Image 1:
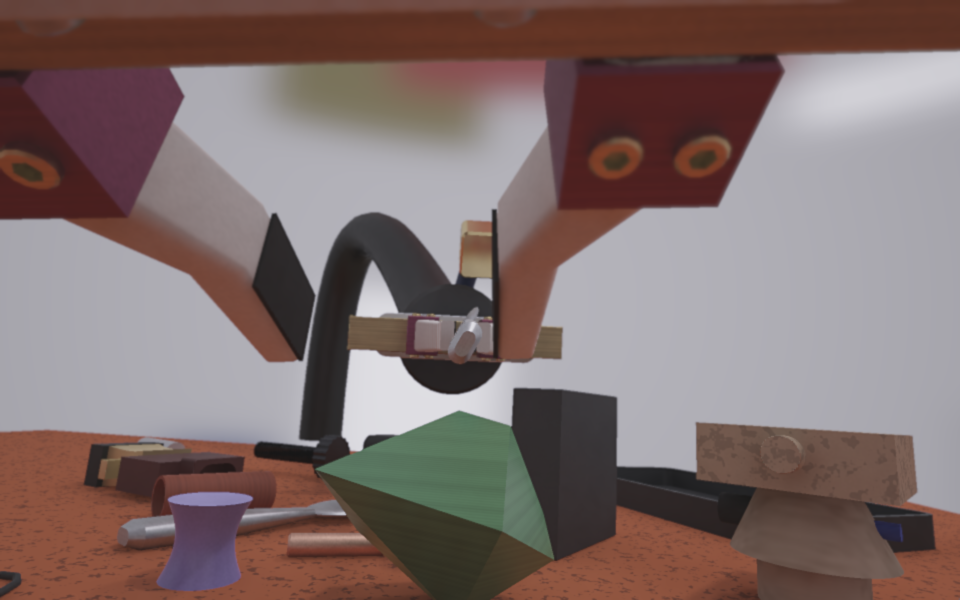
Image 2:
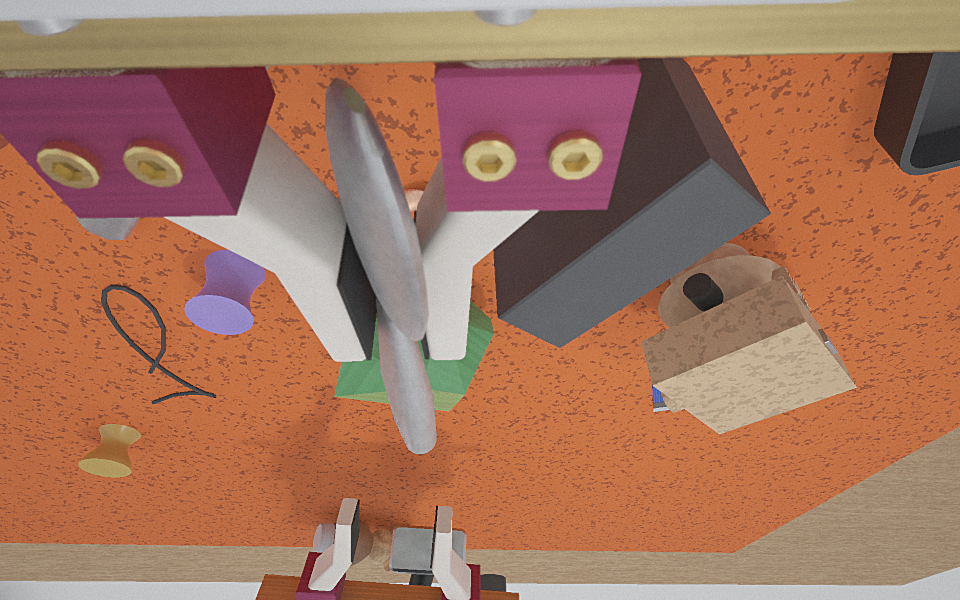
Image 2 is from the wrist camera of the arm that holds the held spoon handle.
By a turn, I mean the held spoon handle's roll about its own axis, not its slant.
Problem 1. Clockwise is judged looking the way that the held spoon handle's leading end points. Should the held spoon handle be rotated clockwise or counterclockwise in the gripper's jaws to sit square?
Clockwise
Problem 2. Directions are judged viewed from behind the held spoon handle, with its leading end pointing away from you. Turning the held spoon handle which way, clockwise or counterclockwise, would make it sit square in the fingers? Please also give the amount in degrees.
Clockwise, 27.1°
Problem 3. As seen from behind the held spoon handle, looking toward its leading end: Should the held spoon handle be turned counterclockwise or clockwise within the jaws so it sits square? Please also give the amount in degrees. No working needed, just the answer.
Clockwise, 27.1°
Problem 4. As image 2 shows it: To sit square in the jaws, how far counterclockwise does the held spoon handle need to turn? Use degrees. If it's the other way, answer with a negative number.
-27.1
